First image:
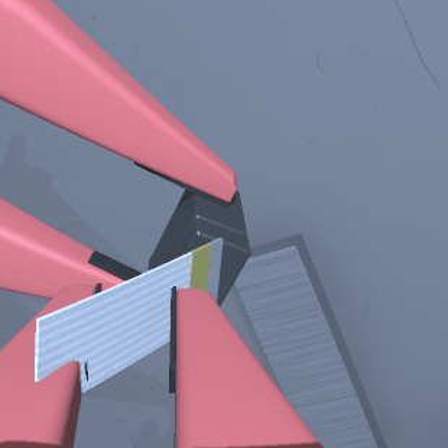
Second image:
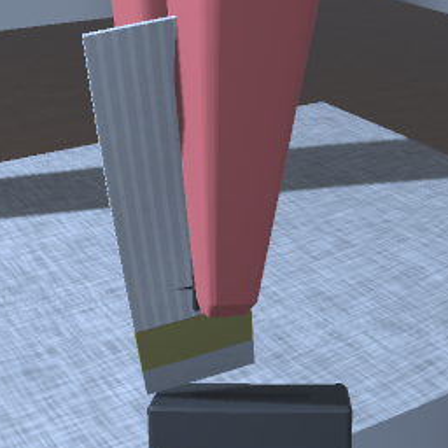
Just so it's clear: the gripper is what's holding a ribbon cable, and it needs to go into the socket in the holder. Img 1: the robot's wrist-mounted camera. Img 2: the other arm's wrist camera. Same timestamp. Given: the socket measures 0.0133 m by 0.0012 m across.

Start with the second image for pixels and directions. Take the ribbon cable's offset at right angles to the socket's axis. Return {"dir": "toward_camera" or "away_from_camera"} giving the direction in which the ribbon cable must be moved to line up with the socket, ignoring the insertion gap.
{"dir": "toward_camera"}

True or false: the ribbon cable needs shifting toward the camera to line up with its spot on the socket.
True

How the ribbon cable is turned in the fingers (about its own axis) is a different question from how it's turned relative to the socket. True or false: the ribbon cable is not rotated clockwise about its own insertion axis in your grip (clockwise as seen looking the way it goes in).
False

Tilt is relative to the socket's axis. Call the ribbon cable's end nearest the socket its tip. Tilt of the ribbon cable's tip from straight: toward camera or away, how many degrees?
Away, 33.2°

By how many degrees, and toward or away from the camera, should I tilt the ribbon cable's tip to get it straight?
33.2 degrees, toward the camera.

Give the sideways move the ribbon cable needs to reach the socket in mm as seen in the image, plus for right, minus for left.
+6 mm

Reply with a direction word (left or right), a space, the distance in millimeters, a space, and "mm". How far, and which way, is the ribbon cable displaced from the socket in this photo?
left 6 mm

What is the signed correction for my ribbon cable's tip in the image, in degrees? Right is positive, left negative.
-3.2°

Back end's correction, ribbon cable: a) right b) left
a

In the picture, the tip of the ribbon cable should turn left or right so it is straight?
left

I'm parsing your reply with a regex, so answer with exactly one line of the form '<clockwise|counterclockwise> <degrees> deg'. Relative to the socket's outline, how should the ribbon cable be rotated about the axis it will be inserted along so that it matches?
clockwise 22.5 deg

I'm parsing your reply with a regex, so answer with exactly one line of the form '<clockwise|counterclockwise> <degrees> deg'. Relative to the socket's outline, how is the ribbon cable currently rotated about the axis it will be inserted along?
counterclockwise 22.5 deg
